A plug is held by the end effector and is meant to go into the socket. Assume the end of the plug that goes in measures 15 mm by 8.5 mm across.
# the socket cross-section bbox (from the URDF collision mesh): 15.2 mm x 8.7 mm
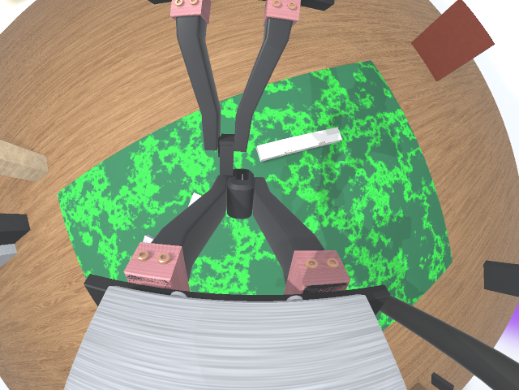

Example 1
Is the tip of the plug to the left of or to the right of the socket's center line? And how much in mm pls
left, 10.8 mm
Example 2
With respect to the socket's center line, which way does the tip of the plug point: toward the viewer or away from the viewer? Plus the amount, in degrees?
0°
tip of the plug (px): (226, 170)
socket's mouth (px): (242, 174)
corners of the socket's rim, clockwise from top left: (236, 169), (248, 170), (249, 180), (235, 179)
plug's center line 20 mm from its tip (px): (227, 142)
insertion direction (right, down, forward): [-0.09, 0.85, 0.52]
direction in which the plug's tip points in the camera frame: [-0.09, 0.85, 0.52]
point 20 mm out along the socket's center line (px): (244, 146)
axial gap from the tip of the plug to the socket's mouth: 2.0 mm
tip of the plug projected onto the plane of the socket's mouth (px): (226, 173)
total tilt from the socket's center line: 0°
